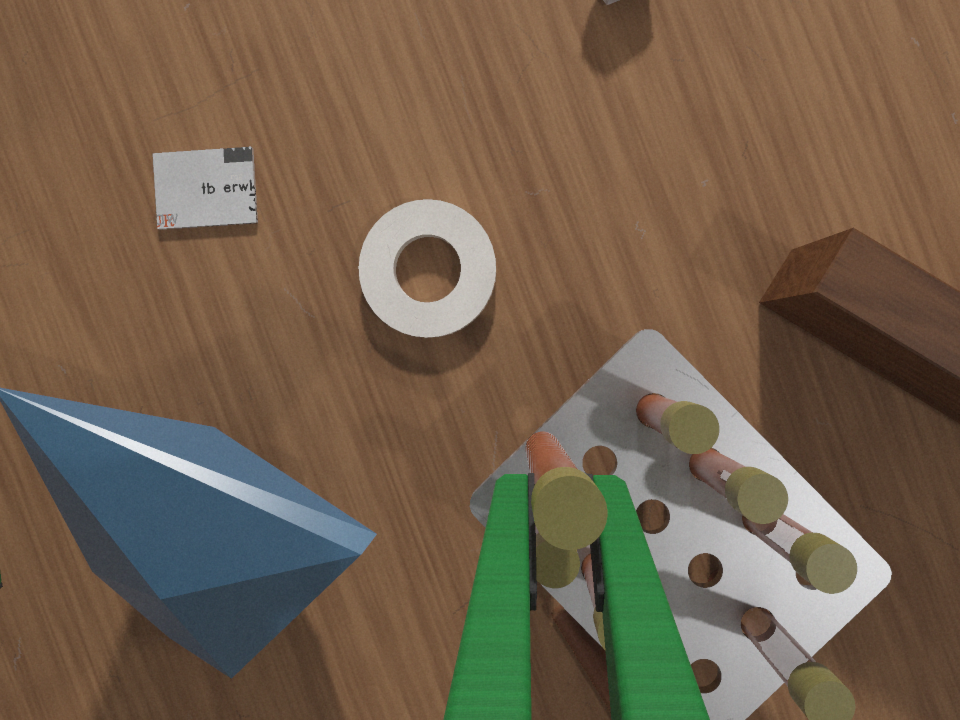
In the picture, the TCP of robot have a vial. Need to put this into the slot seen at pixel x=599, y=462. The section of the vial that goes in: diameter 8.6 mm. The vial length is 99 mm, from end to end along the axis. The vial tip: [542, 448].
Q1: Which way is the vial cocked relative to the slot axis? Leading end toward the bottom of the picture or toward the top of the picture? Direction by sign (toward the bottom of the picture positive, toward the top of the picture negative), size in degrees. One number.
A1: 1
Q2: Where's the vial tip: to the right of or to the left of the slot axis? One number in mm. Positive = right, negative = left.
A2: -15.8
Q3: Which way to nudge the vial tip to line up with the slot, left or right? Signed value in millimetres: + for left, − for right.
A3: -15.8
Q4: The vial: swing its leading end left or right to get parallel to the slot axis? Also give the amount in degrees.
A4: right, 1 degree
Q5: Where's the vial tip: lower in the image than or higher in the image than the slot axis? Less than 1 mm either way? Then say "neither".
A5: higher
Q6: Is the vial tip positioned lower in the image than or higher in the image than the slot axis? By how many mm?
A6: higher, 5.8 mm
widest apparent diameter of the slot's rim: 35 px
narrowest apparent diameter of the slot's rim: 35 px
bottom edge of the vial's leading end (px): [542, 464]
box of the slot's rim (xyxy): [582, 445, 617, 480]
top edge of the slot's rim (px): [599, 445]
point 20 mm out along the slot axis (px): [607, 473]
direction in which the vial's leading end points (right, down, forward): [0.03, 0.01, 1.00]
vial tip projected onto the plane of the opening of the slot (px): [540, 441]
